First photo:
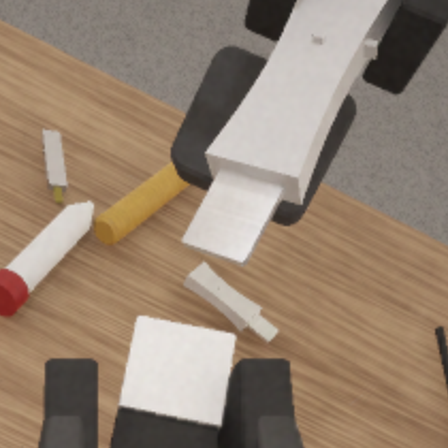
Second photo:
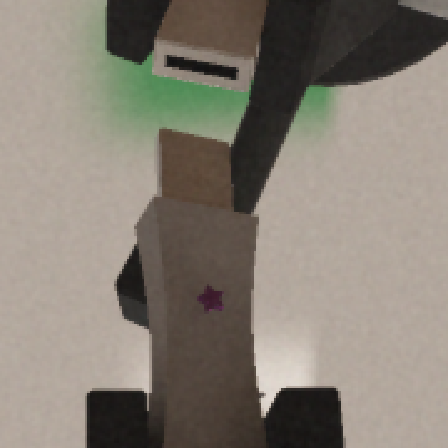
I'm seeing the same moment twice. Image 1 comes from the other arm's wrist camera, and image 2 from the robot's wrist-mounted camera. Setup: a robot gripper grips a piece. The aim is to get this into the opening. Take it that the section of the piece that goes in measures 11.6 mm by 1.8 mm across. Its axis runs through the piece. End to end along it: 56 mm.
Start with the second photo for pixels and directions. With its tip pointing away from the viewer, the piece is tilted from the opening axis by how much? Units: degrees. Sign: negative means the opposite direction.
-8
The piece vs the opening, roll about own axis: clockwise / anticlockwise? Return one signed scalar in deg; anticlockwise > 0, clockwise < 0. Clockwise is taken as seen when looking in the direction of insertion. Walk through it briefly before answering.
Across its tip, its midline runs from (159, 131) to (225, 146)
Matched to the opening, that would run from (156, 139) to (228, 138)
So it's rolled about 19° clockwise
=> -19
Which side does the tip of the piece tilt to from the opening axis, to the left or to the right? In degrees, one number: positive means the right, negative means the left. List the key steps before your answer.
Tip at (192, 138)
30 mm back along its center line: (200, 315)
If it were straight, that would be at (141, 283)
The difference has a component of 68.1 px to the right
At about 7.18 px/mm, that's 68.1 / 7.18 = 9.5 mm
Its back end leans asin(9.5 / 30) = 18° that way, so its tip points to the left
=> -18
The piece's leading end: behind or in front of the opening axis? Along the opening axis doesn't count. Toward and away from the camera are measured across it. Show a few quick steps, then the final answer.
The second photo: tip at (192, 138), opening at (201, 67)
The first photo: tip at (212, 254), opening at (184, 331)
Let g be the gap along the axis, d the offset away from the second photo's camera, and s the offset to the right in the second photo
s ≈ 2.5 mm
In the second photo it looks 9.5 mm out along the axis: 0.58 g + 0.82 d - 0.01 s = 9.5
In the first photo it looks 13.3 mm out along the axis: 0.9 g + 0.43 d + 0.06 s = 13.3
Solving: g = 13.7 mm, d = 1.9 mm
=> behind
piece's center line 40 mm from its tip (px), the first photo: (321, 51)
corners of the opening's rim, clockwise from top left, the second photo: (165, 54), (239, 68), (236, 80), (164, 66)
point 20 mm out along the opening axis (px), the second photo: (170, 150)
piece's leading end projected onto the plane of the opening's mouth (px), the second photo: (212, 83)
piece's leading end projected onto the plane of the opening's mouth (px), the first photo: (199, 328)
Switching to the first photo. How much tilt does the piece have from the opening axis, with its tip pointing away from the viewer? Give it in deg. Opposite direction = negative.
11
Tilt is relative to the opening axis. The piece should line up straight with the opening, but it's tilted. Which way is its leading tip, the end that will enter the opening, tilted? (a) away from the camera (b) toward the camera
a
